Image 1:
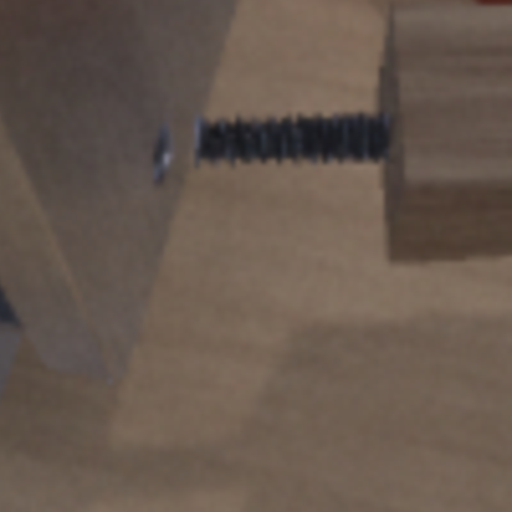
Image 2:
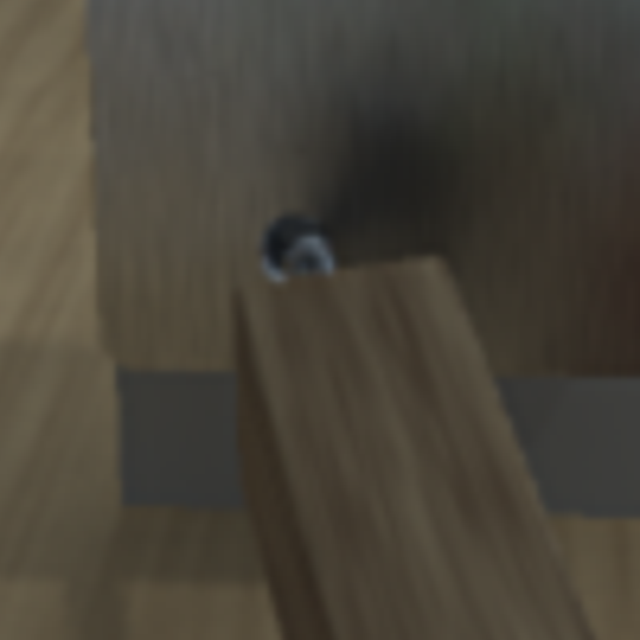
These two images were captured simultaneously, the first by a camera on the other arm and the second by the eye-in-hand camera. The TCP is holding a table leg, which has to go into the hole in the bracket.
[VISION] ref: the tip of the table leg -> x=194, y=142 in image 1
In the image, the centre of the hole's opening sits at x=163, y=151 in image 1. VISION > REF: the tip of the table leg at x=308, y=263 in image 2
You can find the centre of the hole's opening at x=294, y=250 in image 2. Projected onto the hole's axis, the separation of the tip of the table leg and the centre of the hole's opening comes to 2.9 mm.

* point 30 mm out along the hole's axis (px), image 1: x=438, y=206
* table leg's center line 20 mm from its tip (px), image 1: x=380, y=137
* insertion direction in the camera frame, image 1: [-0.98, -0.20, 0.08]
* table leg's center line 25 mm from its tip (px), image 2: x=352, y=399
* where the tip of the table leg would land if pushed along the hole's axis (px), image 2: x=311, y=251
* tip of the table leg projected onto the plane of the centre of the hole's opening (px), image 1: x=168, y=136
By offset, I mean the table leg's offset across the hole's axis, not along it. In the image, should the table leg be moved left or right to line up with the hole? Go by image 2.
Left
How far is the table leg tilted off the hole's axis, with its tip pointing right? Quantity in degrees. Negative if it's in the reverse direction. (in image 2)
-16.8
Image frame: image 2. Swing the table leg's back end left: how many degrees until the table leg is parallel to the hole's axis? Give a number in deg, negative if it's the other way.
+16.8
